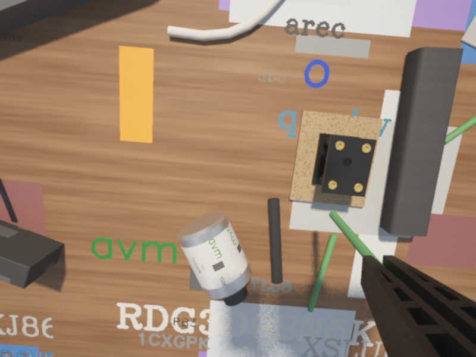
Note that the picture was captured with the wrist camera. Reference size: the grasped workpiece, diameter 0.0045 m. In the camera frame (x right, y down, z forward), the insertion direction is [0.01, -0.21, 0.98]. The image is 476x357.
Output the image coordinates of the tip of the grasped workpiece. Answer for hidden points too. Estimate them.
[332, 214]

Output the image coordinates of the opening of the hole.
[347, 162]

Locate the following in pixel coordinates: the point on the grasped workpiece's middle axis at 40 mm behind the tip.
[363, 250]

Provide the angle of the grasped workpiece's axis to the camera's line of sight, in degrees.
30°

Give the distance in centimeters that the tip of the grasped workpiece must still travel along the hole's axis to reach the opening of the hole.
1.14 cm

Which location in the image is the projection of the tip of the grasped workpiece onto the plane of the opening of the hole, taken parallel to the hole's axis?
[326, 207]

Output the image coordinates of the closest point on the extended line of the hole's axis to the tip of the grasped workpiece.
[355, 165]

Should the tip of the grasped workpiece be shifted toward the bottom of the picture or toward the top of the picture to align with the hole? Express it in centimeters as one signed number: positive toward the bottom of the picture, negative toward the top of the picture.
-2.85

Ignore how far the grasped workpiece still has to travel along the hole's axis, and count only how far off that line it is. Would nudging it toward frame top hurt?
No

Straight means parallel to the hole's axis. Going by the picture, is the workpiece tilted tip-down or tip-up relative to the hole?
tip-up

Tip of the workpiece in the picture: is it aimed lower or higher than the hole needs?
higher

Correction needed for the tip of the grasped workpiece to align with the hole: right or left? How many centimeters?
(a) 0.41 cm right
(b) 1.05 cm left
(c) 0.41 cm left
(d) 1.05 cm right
d

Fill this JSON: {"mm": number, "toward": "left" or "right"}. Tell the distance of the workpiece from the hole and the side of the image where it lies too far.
{"mm": 10.5, "toward": "left"}
